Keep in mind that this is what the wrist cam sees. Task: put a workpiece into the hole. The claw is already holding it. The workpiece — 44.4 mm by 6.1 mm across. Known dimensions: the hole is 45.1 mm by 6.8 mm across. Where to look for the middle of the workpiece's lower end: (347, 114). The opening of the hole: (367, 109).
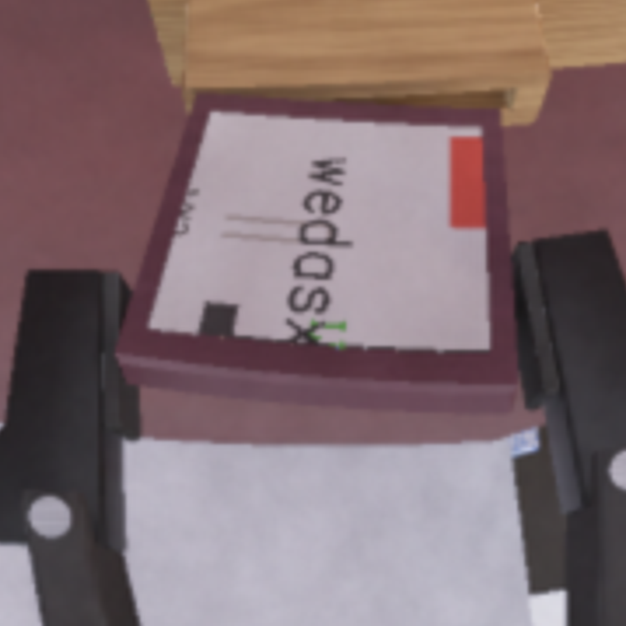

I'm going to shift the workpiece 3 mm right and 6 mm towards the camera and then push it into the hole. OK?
No. That move goes the wrong way. Tilt the workpiece's back end 7° right and 21° away from the camera, pivoting on its leading end. Move the workpiece 3 mm right and 6 mm away from the camera. Then slide it straight in.
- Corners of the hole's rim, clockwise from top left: (219, 104), (514, 90), (508, 110), (224, 124)
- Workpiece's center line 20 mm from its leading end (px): (335, 213)
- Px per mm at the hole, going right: 6.5
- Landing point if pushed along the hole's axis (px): (346, 91)
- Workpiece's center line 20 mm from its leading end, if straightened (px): (356, 241)
